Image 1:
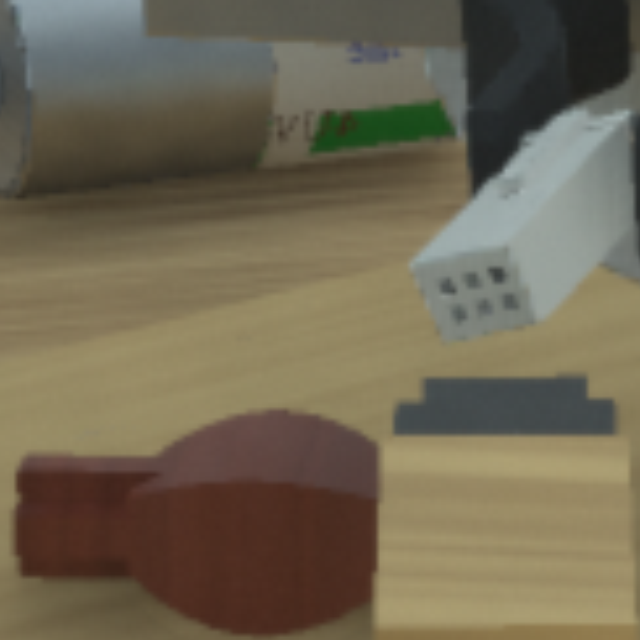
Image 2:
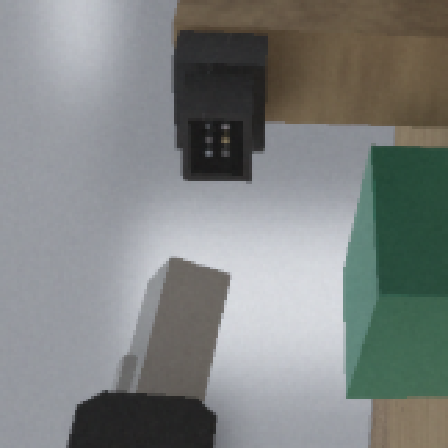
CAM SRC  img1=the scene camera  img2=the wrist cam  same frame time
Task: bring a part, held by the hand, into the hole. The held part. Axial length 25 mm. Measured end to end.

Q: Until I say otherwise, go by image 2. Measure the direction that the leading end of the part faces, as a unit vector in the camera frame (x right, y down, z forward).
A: [0.11, -0.86, 0.50]

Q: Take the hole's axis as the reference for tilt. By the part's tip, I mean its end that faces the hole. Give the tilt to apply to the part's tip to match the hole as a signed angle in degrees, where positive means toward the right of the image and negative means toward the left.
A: -7°

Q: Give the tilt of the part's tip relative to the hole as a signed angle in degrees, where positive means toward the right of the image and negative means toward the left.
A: +7°

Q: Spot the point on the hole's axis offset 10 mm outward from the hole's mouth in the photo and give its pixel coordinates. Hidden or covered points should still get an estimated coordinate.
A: (212, 188)

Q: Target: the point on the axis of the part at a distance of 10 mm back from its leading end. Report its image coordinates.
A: (169, 355)

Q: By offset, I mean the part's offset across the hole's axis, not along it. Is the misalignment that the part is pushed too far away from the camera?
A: No

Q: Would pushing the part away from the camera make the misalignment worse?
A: No

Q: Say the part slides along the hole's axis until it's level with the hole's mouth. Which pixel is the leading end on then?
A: (206, 134)

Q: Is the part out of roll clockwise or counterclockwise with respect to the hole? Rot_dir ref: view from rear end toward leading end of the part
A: clockwise

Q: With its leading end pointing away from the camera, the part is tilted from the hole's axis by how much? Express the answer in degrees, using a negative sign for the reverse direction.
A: -26

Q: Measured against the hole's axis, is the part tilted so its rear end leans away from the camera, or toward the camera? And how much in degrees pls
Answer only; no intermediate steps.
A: away, 26 deg

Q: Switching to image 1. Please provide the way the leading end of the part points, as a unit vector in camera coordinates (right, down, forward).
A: [-0.32, 0.38, -0.87]

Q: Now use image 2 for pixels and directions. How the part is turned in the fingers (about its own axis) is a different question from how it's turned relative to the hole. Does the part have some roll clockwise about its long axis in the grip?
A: yes

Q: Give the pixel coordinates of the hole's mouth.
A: (216, 148)

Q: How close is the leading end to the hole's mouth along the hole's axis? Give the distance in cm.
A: 3.04 cm

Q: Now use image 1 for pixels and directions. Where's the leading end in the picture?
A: (474, 295)

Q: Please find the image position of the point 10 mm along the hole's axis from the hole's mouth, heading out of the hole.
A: (504, 396)

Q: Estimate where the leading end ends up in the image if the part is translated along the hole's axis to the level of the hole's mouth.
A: (473, 422)

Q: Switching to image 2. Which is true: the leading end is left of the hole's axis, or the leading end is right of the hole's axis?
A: left

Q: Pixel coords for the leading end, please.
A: (189, 275)

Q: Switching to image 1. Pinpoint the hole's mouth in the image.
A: (504, 440)

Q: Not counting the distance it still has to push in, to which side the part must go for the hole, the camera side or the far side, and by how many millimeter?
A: To the far side, 1.5 mm.

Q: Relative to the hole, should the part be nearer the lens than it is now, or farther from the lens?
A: Farther
